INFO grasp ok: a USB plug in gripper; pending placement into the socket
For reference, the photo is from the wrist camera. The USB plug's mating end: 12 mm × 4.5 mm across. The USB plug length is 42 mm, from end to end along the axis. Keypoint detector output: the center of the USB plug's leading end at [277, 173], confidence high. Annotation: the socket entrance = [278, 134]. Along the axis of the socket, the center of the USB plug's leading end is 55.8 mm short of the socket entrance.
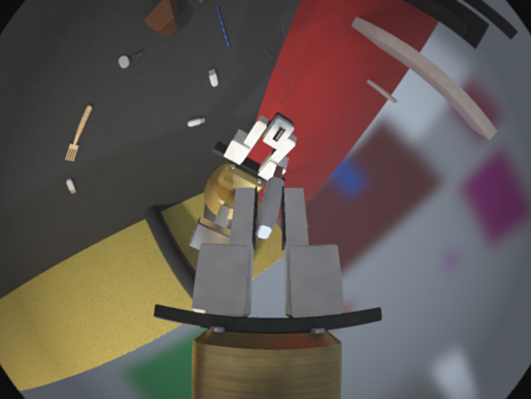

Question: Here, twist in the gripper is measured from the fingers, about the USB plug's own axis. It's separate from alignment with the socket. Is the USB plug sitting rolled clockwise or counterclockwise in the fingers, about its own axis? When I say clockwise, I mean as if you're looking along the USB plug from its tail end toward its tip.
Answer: Clockwise

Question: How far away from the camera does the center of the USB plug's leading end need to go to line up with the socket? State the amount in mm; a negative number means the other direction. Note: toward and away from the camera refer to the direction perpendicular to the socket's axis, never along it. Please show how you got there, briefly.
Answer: Tip at [277, 173], socket at [278, 134]
Gap along the axis ≈ 55.8 mm
Pushed straight in, it lands at [276, 143]
Its miss has a component of 8.3 px away from the camera
Scale that way ≈ 1.13 px/mm
Offset = 8.3 / 1.13 = 7.3 mm
So: -7.3

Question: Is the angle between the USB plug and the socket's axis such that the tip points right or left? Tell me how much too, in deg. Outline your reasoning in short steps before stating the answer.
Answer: Tip at [277, 173]
30 mm back along its center line: [268, 211]
If it were straight, that would be at [277, 204]
The difference has a component of 9.6 px left
At about 2.15 px/mm, that's 9.6 / 2.15 = 4.5 mm
Its tail end leans asin(4.5 / 30) = 9° that way, so its tip points right
So: 9° right

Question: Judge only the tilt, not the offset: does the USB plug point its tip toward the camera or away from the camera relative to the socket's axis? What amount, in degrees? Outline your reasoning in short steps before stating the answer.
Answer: If it were straight, the USB plug would be seen about 28° from end-on
It's seen about 38° from end-on
Its tail end leans 38 - 28 = 10° away from the camera, so its tip points toward the camera
So: 10° toward

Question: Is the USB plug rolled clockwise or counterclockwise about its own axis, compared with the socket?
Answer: Counterclockwise

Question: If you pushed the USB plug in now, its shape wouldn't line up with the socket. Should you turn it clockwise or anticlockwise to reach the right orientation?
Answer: Turn it clockwise.

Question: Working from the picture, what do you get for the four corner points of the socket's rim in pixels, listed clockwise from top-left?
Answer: [280, 126], [285, 130], [276, 142], [271, 139]

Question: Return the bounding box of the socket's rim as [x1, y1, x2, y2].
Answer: [271, 126, 285, 142]
